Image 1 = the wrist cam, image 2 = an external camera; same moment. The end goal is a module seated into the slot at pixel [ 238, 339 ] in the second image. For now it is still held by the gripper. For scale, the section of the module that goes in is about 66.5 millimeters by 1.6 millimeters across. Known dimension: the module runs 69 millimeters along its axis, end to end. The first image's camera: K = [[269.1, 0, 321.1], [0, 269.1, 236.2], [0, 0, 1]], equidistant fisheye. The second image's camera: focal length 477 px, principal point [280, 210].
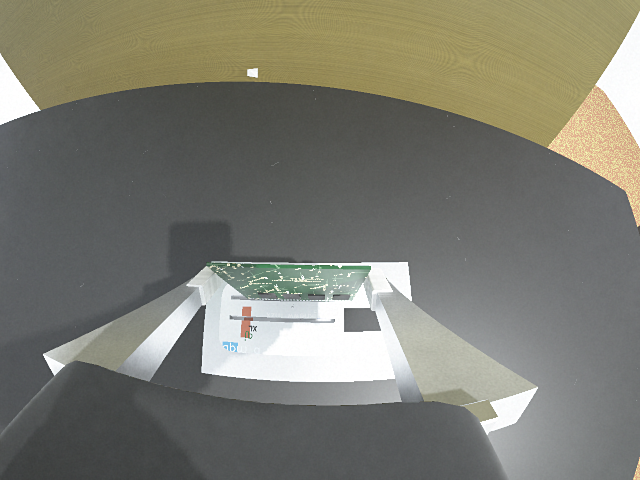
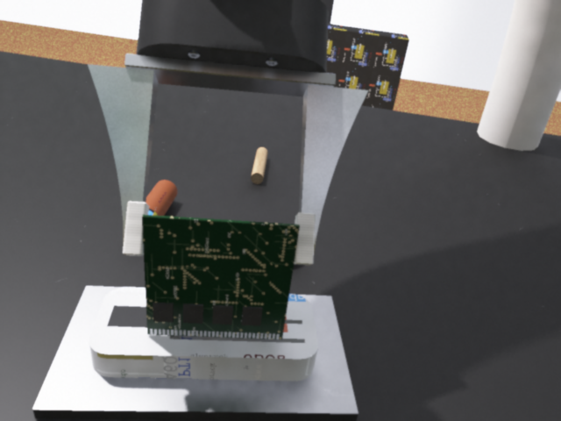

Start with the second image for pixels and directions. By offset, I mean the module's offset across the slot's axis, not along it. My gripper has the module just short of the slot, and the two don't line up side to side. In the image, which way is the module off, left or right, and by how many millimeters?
Left, 11.3 mm
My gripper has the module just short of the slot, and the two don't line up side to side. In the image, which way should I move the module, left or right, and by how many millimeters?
Right, 11.3 mm
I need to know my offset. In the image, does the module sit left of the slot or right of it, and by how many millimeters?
Left of it, 11.3 mm
